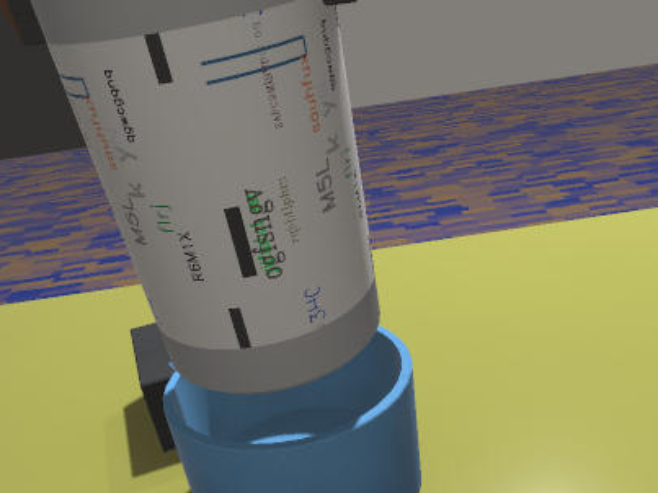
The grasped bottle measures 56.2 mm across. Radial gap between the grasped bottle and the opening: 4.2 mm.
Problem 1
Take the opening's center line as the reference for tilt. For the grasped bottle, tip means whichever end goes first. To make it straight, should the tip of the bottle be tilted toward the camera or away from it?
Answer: The tip should be tilted 3.6° toward the camera.
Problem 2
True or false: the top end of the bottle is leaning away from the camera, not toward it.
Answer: False
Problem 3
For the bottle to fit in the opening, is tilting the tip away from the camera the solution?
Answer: No
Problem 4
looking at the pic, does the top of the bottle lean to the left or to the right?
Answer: left
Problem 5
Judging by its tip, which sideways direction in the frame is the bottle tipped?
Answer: Right
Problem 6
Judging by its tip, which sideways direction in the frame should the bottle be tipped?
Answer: Left
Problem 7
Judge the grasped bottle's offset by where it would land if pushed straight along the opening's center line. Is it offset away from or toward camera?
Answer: Toward
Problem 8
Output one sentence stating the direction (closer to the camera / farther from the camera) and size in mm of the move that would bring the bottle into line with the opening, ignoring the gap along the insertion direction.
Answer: Move it 2.1 mm farther from the camera.
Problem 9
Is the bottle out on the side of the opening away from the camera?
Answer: No
